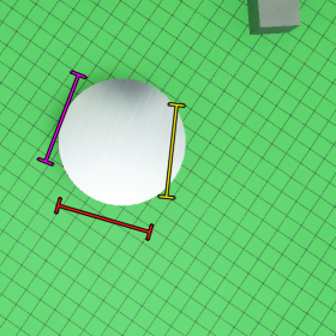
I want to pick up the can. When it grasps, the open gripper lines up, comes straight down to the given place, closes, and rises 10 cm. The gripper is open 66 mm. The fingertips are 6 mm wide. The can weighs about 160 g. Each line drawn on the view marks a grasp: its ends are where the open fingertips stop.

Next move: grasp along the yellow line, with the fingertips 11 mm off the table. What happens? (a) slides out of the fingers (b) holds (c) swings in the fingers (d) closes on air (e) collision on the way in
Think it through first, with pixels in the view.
Open fingertips: [166, 197] and [176, 104]
Way in: clear.
The fingers overlap it by 24 mm from their tips.
They meet a corner or a slope.
That's too steep for friction to hold.
Answer: a
